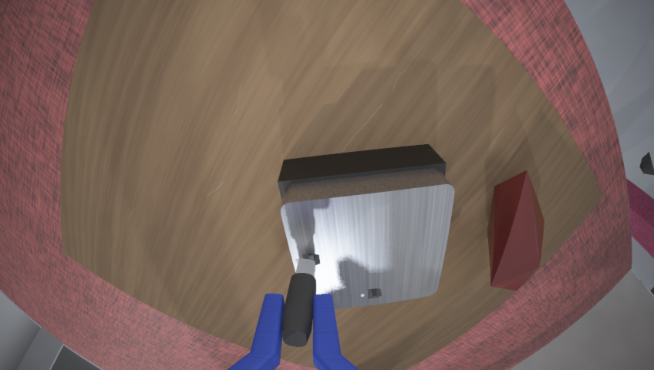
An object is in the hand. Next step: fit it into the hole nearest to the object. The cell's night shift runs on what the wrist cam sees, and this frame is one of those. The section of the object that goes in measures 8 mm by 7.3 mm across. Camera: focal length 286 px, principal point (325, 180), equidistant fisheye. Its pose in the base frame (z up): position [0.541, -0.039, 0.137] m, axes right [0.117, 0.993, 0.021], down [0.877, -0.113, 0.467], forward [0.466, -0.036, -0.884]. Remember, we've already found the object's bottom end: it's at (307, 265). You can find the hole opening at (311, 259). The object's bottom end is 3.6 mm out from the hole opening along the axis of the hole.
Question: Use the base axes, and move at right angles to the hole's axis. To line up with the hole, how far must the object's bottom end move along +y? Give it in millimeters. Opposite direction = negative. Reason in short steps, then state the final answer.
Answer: Move right ≈ 1.9 mm, along [0.17, 0.99, 0.00]
Move farther from the camera ≈ 0.1 mm, along [0.99, -0.17, 0.00]
y: 1.9 × 0.99 + 0.1 × -0.17 = 1.9 mm
Answer: 1.9
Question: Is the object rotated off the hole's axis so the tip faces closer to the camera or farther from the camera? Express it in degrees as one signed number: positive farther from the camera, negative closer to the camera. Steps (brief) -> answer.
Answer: If it were straight, the object would be seen about 45° from end-on
It's seen about 44° from end-on
Its tail end leans 45 - 44 = 1° closer to the camera, so its tip points farther from the camera
Answer: 1
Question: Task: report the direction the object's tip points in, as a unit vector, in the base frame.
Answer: [0.04, 0.09, -1.00]
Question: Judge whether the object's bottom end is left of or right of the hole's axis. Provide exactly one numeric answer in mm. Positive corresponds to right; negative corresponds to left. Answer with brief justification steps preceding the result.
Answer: Tip at (307, 265), hole at (311, 259)
Gap along the axis ≈ 3.6 mm
Pushed straight in, it lands at (307, 259)
Its miss has a component of 4.2 px left
Scale that way ≈ 2.16 px/mm
Offset = 4.2 / 2.16 = 1.9 mm
Answer: -1.9
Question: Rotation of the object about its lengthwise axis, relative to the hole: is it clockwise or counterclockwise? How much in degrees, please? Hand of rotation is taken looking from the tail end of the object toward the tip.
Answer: 7° clockwise
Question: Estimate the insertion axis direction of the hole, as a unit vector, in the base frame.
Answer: [0.00, 0.00, -1.00]
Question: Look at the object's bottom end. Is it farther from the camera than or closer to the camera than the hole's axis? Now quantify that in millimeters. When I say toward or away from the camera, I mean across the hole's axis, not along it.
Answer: 0.1 mm closer
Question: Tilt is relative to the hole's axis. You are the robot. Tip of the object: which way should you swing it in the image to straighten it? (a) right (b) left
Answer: b
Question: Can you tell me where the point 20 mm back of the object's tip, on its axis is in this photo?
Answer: (301, 298)
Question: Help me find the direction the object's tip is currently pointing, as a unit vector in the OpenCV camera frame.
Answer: [0.07, -0.44, 0.89]
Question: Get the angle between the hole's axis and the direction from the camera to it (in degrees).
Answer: 44
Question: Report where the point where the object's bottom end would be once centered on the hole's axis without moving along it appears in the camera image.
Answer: (311, 265)
